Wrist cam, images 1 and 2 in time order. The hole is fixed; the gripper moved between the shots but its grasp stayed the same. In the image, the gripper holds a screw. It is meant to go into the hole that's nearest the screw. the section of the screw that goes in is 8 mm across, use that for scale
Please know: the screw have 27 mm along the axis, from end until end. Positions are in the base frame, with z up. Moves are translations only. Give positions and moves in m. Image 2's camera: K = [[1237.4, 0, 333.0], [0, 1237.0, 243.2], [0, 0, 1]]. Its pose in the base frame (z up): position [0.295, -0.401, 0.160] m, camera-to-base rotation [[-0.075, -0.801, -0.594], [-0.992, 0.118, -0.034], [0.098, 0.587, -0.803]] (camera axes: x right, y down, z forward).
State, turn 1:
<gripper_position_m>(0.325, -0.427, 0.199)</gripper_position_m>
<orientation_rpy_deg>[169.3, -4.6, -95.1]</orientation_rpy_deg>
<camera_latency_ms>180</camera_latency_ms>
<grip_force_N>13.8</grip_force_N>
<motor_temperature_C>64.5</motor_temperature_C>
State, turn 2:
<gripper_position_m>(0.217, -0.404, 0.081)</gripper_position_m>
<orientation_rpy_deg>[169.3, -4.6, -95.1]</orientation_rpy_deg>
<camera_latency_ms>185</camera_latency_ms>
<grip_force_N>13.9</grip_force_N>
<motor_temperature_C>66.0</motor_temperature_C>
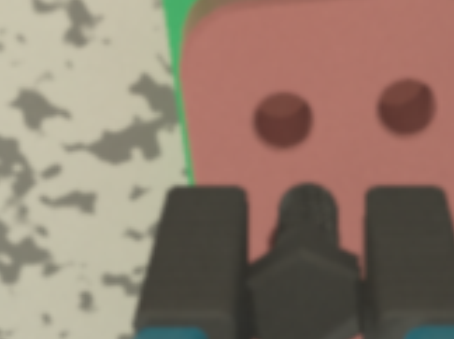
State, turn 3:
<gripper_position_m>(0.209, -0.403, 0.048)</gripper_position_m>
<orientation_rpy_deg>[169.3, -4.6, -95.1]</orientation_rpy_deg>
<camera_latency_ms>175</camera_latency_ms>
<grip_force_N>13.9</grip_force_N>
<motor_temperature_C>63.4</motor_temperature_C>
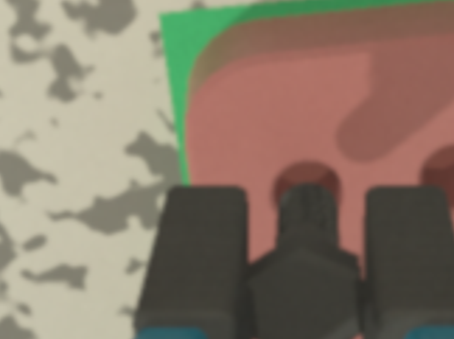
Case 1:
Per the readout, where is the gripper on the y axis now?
-0.403
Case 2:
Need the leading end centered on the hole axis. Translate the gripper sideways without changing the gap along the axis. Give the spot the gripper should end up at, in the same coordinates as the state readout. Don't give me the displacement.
(0.207, -0.404, 0.048)
